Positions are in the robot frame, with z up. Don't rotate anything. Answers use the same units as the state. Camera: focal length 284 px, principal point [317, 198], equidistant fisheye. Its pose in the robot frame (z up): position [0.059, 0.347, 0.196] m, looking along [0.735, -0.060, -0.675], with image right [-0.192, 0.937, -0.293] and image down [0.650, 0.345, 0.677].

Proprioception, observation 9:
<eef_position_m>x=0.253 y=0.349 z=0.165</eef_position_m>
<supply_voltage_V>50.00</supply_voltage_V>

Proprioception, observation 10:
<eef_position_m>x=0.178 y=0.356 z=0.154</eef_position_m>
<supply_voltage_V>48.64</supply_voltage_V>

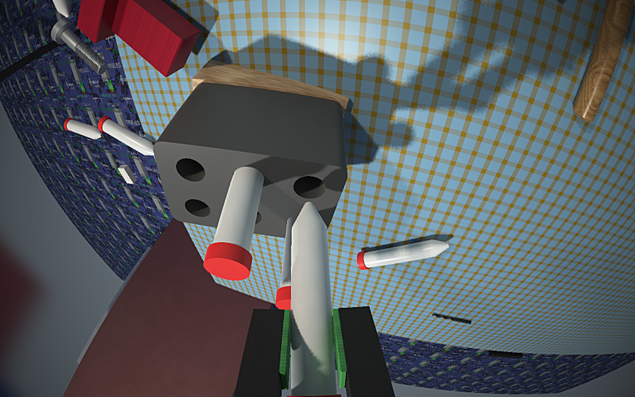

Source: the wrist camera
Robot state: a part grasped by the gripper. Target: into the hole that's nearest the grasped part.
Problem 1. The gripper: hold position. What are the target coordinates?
x=0.178 y=0.356 z=0.154
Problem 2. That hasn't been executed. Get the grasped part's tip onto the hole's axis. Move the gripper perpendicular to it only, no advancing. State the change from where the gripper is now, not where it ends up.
x=0.000 y=0.000 z=0.000
